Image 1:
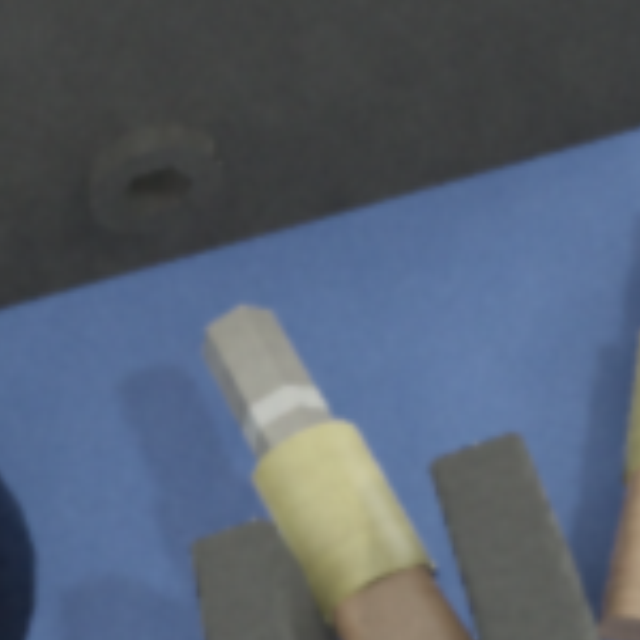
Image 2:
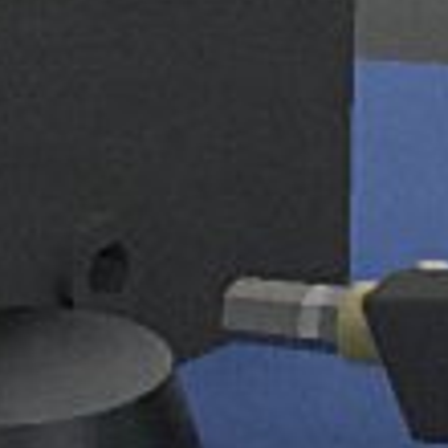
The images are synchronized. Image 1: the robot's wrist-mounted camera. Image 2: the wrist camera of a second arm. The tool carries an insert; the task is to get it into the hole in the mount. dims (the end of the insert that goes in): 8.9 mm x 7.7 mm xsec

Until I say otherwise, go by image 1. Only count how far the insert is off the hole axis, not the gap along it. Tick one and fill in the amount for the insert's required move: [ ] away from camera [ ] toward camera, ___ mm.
Toward camera, 2.7 mm
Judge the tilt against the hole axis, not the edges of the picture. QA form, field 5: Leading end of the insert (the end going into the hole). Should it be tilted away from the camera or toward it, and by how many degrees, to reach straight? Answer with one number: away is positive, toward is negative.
-4.1°
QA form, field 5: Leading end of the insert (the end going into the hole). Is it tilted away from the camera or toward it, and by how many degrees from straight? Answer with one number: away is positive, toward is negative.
4.1°
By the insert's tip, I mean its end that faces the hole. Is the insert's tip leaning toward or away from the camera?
It's leaning away from the camera.
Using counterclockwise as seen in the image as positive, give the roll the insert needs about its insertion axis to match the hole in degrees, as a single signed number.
-15.5
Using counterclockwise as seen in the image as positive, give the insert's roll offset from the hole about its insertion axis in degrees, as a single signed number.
15.5
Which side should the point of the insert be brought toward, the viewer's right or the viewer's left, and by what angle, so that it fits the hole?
The viewer's right, 9.9°
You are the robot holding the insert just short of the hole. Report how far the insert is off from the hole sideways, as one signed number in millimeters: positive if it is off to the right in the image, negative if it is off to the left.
+4.2 mm
